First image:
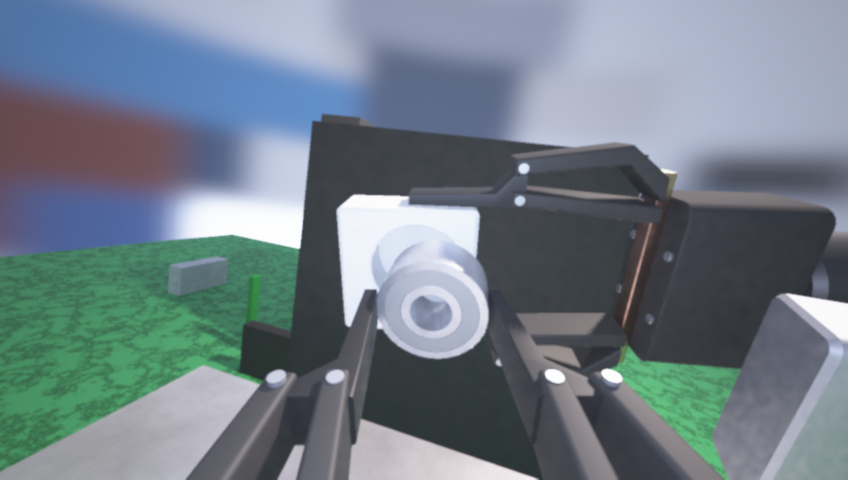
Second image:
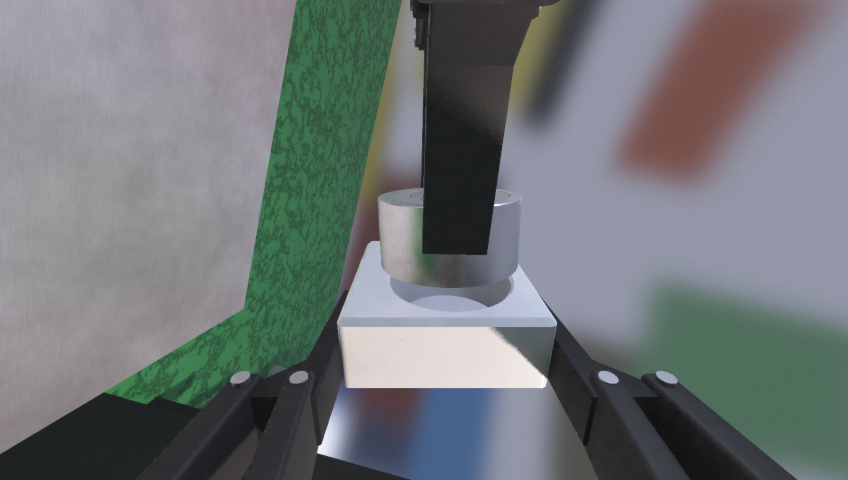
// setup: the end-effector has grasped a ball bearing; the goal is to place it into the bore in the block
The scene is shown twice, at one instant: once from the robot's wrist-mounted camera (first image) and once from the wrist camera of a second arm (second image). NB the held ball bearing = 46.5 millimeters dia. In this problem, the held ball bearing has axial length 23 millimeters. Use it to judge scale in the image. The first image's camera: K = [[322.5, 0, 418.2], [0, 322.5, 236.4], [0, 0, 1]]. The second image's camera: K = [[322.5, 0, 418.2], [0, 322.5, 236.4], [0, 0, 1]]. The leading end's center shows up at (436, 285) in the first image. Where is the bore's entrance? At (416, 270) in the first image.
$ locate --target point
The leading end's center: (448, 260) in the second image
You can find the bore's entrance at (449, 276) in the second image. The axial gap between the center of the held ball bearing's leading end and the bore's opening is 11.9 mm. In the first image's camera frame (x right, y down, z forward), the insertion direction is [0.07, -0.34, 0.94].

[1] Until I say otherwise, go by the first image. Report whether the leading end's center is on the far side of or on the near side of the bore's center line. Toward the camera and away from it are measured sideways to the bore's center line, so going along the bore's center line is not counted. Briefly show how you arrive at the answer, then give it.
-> The first image: leading end at (436, 285), bore at (416, 270)
The second image: leading end at (448, 260), bore at (449, 276)
Let g be the gap along the axis, d the offset away from the first image's camera, and s the offset to the right in the first image
s ≈ 10.7 mm
In the first image it looks 5.5 mm out along the axis: 0.44 g + 0.89 d - 0.07 s = 5.5
In the second image it looks 5.5 mm out along the axis: 0.89 g - 0.02 d - 0.46 s = 5.5
Solving: g = 11.7 mm, d = 1.2 mm
Answer: far side

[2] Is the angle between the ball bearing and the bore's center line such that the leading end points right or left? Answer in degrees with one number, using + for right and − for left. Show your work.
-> Leading end at (436, 285)
20 mm back along its center line: (431, 309)
If it were straight, that would be at (436, 308)
The difference has a component of 4.4 px left
At about 2.41 px/mm, that's 4.4 / 2.41 = 1.8 mm
Its tail end leans asin(1.8 / 20) = 5° that way, so its leading end points right
Answer: 5

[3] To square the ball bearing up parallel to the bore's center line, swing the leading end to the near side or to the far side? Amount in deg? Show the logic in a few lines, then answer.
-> If it were straight, the ball bearing would be seen about 29° from end-on
It's seen about 30° from end-on
Its tail end leans 30 - 29 = 1° to the far side, so its leading end points to the near side
Answer: far side, 1°

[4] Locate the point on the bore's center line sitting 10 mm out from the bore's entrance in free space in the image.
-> (414, 279)

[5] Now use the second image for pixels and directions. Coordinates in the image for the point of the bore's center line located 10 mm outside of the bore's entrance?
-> (450, 252)

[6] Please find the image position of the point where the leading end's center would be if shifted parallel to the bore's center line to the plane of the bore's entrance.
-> (447, 289)

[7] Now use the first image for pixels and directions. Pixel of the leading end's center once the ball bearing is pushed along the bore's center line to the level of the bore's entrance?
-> (437, 274)

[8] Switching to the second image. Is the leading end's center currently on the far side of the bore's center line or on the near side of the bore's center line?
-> near side
